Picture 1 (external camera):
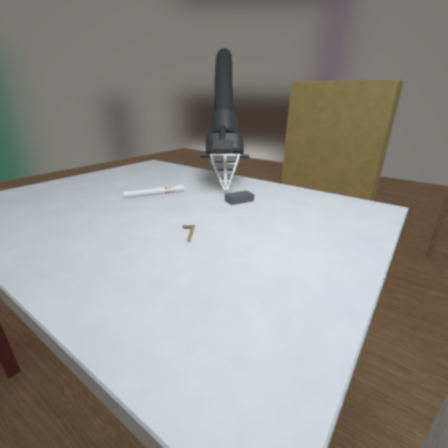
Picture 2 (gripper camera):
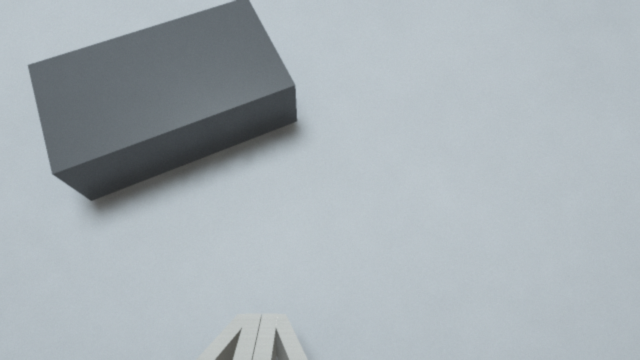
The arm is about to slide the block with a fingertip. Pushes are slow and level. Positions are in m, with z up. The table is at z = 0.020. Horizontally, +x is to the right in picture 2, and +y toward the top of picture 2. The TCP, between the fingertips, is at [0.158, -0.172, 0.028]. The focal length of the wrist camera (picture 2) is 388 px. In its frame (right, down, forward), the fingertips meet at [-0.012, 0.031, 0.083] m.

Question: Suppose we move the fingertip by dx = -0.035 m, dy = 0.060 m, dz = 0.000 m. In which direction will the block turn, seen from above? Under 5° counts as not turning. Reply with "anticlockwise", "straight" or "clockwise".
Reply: clockwise

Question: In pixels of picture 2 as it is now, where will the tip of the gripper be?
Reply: [147, 92]

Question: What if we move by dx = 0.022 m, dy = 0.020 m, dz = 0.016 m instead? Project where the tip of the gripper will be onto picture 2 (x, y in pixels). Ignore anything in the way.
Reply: [370, 212]
